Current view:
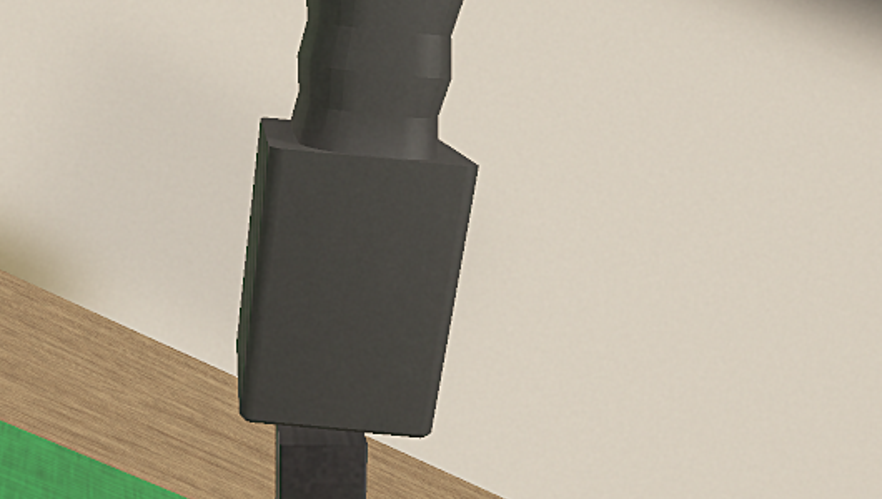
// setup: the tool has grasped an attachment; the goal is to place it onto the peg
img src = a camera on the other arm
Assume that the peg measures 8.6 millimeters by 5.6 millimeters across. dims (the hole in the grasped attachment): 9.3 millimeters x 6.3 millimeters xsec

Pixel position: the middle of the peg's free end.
(318, 422)
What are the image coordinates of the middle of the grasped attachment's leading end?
(324, 386)
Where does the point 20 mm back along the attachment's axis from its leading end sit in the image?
(368, 68)
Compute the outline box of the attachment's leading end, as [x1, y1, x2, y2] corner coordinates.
[235, 342, 433, 441]
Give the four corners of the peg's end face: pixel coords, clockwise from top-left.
(275, 401), (353, 401), (368, 445), (279, 445)
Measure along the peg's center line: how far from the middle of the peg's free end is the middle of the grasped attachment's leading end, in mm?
3.2 mm
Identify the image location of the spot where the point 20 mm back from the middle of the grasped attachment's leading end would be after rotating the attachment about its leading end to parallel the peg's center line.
(329, 66)
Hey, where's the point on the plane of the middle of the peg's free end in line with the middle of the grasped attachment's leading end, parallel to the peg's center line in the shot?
(323, 433)
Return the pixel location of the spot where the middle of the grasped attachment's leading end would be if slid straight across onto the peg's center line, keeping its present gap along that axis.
(319, 376)
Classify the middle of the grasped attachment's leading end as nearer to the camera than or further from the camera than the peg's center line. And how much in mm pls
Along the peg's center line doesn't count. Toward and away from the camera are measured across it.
nearer, 2.2 mm
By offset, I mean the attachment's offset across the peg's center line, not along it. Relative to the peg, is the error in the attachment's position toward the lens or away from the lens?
Toward the lens
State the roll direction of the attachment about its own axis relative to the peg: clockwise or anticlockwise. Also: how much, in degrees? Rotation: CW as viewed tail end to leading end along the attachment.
anticlockwise, 1°
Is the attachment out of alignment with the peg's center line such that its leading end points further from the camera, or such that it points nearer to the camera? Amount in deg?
further, 3°
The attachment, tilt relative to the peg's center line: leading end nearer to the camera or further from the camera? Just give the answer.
further
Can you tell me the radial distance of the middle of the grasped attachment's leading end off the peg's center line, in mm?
2.3 mm
